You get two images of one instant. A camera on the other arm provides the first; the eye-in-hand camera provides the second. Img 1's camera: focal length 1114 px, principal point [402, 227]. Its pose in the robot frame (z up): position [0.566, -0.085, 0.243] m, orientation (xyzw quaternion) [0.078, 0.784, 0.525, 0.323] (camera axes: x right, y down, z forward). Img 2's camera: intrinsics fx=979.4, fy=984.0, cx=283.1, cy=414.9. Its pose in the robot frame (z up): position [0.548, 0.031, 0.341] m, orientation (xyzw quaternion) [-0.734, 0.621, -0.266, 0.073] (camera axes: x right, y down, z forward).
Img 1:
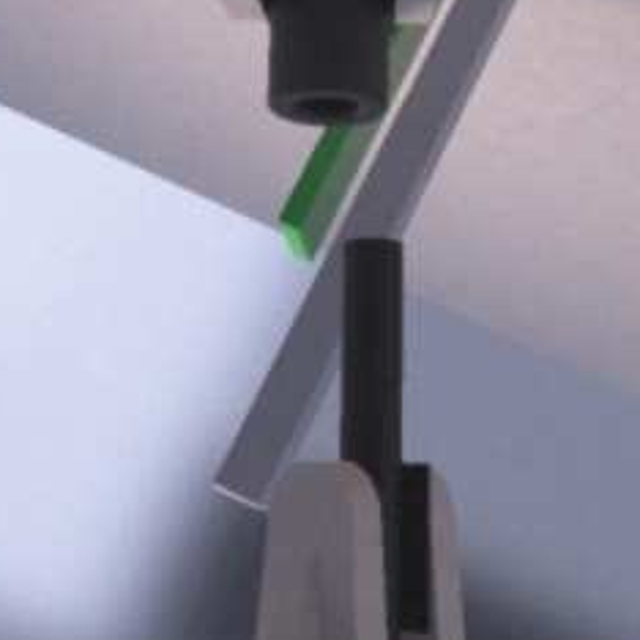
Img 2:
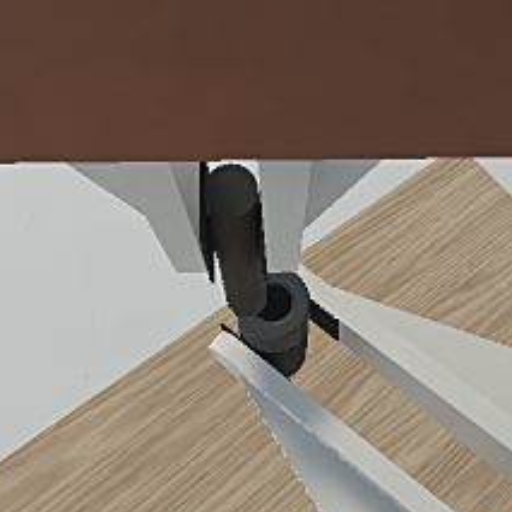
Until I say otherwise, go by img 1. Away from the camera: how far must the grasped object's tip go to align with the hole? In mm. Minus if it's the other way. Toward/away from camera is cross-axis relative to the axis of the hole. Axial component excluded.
-0.5

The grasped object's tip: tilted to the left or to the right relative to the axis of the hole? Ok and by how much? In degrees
0.0°
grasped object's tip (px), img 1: [373, 243]
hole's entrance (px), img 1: [327, 110]
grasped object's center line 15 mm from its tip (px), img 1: [371, 386]
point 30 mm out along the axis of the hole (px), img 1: [321, 389]
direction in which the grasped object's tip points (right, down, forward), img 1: [0.01, -0.98, 0.21]
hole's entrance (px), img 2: [272, 301]
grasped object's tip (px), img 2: [246, 297]
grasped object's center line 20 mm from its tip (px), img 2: [240, 255]
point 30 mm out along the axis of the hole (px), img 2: [268, 241]
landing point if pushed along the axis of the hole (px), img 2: [250, 321]
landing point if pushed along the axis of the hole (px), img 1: [375, 112]

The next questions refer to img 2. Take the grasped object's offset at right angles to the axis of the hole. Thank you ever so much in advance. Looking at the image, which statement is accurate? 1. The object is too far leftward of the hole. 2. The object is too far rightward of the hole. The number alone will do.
1

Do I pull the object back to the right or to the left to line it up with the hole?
right
